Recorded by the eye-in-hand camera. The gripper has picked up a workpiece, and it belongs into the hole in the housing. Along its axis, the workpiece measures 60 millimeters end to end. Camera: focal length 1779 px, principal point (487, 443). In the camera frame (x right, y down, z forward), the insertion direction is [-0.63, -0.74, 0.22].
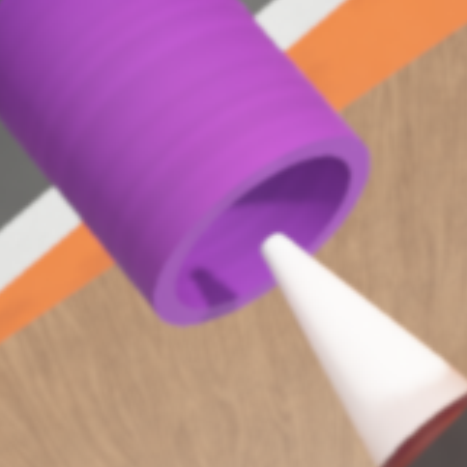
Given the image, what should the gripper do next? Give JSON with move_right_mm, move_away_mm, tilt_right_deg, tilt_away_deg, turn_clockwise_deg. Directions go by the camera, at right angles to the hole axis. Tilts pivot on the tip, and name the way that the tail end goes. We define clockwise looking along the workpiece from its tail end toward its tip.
{"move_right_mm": 0.1, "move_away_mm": 0.9, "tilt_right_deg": 0, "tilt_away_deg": 0, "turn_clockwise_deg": 0}
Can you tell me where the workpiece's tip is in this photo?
(271, 243)
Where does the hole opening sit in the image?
(264, 234)
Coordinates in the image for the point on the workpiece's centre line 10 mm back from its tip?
(360, 349)
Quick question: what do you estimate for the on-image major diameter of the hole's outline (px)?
217
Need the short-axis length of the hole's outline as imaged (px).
83
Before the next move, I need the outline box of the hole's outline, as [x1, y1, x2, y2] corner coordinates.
[175, 155, 350, 308]
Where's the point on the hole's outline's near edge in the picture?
(236, 200)
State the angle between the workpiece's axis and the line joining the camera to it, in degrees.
68
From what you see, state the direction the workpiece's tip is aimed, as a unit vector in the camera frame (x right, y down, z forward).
[-0.63, -0.74, 0.22]
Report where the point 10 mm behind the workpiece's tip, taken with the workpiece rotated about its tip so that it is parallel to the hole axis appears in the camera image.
(360, 349)
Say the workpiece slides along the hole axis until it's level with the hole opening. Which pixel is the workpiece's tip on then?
(260, 230)
